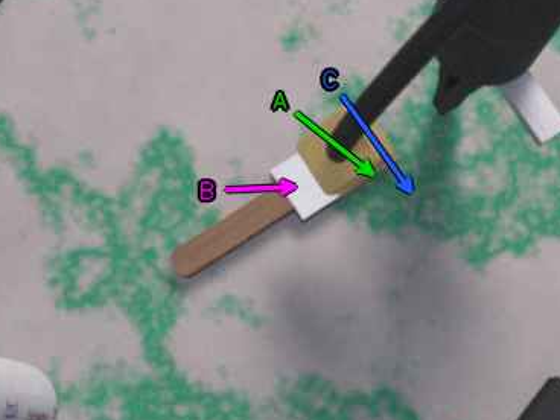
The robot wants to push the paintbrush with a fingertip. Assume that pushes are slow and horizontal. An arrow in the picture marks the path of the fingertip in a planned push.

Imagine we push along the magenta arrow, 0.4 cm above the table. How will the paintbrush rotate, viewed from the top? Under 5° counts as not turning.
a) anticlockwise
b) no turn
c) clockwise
b
